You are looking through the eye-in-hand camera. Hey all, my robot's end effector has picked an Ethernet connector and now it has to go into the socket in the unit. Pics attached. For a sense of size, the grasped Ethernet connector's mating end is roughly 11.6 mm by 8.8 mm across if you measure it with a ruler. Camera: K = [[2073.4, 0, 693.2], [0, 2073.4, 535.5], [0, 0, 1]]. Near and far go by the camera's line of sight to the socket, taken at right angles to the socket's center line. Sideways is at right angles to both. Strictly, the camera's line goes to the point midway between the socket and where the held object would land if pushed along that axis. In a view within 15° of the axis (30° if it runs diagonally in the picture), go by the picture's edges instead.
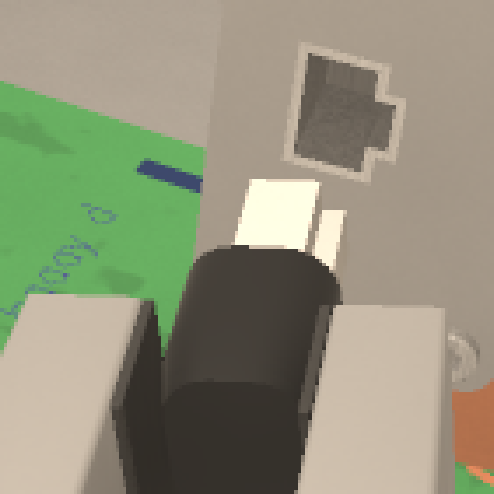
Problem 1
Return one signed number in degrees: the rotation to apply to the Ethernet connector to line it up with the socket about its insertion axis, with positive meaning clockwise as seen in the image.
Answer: 12

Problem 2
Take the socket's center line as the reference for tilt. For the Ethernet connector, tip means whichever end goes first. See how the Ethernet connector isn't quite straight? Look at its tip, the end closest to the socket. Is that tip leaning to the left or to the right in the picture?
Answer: Left

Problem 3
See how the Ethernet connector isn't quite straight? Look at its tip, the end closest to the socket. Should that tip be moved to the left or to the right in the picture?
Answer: Right

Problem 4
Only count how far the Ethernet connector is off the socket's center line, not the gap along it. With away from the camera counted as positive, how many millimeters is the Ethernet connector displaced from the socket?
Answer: 5.7 mm
